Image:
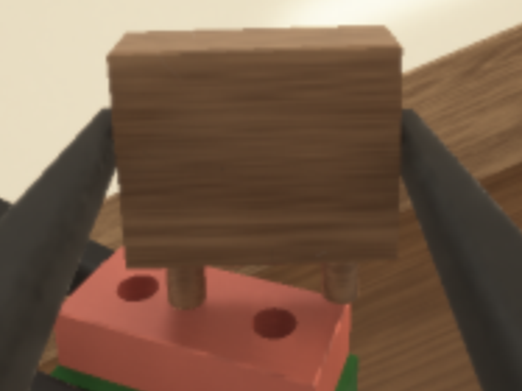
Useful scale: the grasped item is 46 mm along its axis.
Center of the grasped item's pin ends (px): (264, 297)
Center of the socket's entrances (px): (203, 304)
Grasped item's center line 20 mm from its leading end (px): (260, 191)
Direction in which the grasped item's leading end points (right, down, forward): [0.03, 0.97, 0.25]
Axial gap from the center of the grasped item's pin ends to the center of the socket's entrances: 0.002 m
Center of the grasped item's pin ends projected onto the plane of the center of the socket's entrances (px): (264, 307)

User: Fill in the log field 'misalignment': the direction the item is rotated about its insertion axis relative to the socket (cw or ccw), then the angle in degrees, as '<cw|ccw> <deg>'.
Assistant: ccw 22

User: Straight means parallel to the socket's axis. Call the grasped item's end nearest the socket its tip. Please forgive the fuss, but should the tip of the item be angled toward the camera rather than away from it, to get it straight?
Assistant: No

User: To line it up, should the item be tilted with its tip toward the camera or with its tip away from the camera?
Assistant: Tilt it 2° with its tip away from the camera.

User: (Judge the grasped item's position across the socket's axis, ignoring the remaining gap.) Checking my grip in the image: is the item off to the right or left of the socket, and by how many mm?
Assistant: Right, 11 mm

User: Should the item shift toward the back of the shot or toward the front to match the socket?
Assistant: Toward the back

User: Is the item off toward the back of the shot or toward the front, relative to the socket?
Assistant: Toward the front

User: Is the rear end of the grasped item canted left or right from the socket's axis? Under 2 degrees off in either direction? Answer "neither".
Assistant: neither
